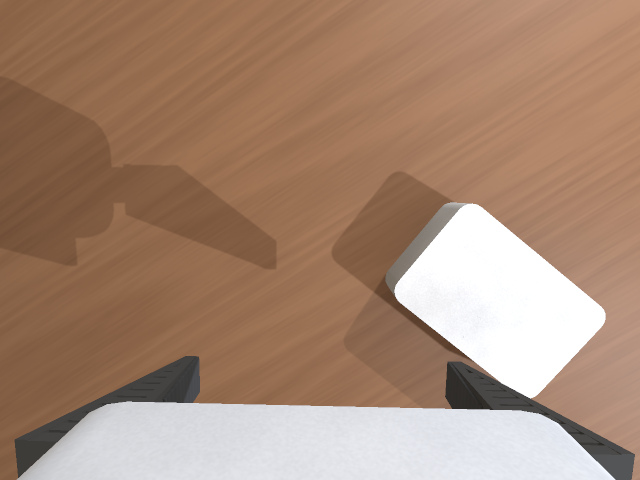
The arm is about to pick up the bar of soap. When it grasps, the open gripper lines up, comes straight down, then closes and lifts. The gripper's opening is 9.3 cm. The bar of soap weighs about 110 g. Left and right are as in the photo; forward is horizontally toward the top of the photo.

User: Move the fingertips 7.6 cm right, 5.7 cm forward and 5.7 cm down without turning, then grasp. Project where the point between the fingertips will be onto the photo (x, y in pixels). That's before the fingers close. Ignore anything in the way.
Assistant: (471, 216)

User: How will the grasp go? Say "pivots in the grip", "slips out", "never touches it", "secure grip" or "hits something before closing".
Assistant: slips out
